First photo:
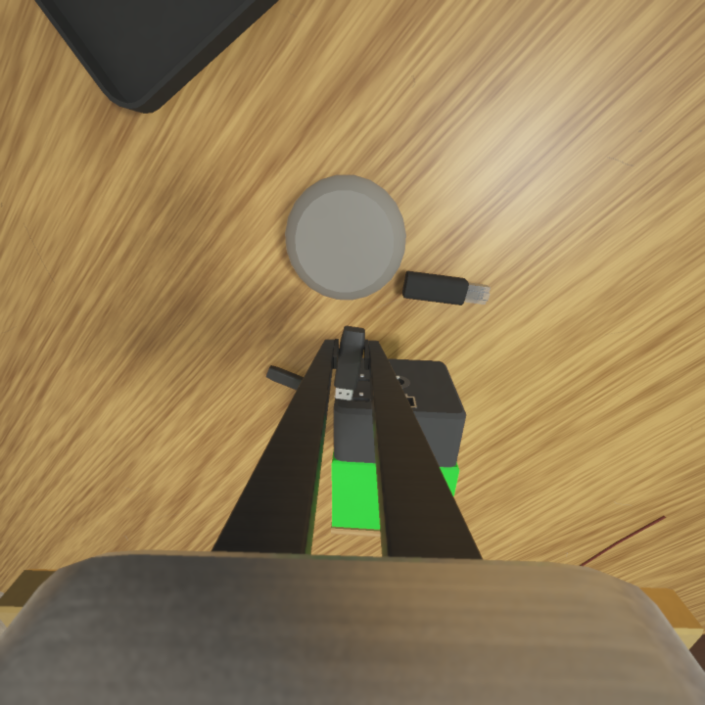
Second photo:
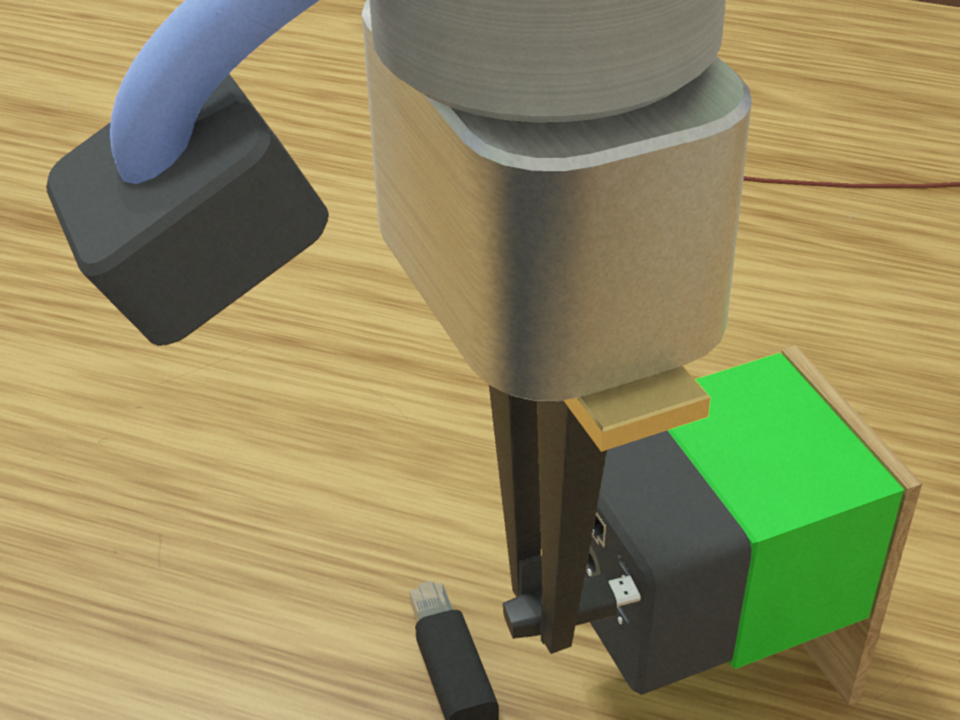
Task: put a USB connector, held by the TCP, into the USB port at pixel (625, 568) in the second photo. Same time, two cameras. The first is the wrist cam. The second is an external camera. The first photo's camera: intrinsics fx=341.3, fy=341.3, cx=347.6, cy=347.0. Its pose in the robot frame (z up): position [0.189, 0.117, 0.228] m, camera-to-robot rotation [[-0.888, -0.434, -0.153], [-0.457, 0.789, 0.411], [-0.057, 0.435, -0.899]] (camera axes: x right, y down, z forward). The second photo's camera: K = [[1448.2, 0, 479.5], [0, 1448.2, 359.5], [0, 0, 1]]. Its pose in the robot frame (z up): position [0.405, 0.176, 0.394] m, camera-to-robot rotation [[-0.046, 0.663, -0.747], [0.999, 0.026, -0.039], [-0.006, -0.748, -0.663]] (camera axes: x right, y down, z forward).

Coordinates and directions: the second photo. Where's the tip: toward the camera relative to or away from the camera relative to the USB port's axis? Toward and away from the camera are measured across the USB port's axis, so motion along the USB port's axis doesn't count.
toward
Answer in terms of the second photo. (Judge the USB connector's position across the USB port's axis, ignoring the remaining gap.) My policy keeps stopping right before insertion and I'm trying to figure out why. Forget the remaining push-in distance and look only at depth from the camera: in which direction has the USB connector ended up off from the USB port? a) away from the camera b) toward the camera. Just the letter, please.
b
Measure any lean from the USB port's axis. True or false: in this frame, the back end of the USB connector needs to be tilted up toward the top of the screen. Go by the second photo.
False
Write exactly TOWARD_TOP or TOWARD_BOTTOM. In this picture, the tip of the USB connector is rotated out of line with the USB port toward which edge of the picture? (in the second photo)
TOWARD_BOTTOM
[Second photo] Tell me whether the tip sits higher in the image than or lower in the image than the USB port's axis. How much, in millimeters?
lower, 5.7 mm
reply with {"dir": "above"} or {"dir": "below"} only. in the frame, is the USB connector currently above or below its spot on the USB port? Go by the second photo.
{"dir": "below"}
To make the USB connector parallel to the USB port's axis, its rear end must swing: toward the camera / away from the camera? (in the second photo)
toward
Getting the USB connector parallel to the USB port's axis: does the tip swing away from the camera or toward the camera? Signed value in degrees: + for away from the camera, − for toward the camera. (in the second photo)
6
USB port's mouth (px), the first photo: (361, 399)
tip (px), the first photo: (343, 398)
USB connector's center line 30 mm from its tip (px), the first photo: (352, 340)
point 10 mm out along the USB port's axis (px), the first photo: (361, 381)
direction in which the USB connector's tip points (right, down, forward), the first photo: [-0.15, 0.90, 0.41]
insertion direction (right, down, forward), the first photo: [-0.02, 0.90, 0.44]
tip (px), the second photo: (635, 587)
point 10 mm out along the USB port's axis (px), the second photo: (592, 579)
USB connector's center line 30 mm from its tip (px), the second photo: (527, 615)
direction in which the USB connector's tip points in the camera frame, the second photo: [0.96, -0.21, 0.19]
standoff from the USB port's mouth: 1.8 mm
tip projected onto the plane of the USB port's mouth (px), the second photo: (641, 585)
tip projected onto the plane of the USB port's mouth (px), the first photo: (343, 401)
